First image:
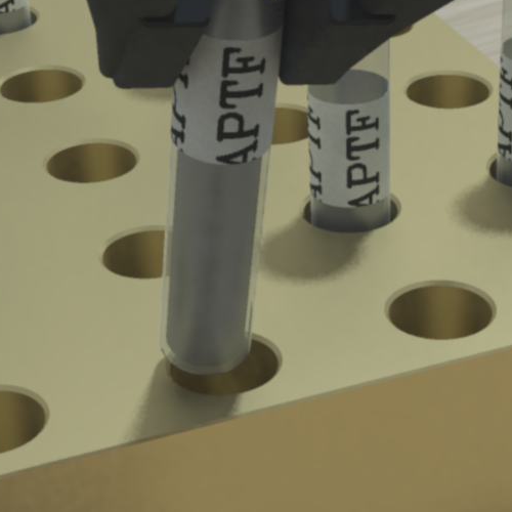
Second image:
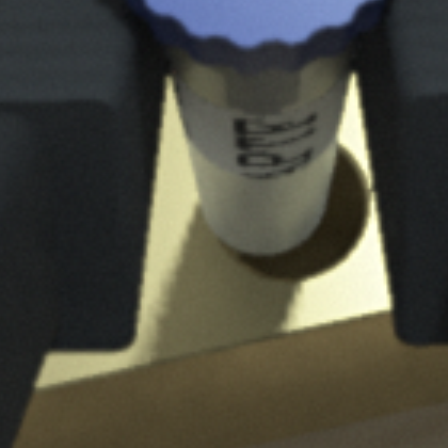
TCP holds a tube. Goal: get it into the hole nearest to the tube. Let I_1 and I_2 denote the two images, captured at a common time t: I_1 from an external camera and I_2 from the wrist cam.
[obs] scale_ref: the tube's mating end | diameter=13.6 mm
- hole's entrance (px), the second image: (291, 203)

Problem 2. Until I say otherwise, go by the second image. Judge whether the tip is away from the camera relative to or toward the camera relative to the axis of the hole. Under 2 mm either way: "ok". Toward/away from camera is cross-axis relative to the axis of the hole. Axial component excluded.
ok
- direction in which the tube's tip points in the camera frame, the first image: [-0.11, 0.77, 0.63]
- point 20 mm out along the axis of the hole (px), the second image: (273, 131)
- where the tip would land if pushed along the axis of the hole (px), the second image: (265, 201)
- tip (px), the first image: (204, 347)
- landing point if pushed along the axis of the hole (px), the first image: (205, 363)
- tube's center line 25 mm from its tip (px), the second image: (262, 134)

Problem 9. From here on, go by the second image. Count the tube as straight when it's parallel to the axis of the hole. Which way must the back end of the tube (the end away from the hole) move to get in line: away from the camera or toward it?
Away from the camera
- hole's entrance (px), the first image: (223, 361)
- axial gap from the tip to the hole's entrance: 3 mm
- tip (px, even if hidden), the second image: (263, 192)

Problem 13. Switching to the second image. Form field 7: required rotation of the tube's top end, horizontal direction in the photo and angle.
Left, 3°

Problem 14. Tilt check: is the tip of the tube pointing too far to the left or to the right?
left
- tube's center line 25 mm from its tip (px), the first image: (215, 212)
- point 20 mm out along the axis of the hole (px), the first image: (216, 246)

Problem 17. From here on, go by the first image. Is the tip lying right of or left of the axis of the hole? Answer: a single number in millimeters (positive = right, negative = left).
-3

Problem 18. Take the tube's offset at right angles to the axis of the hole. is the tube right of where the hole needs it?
no

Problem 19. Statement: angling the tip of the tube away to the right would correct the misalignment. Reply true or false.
true

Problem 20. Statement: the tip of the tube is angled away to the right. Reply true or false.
false
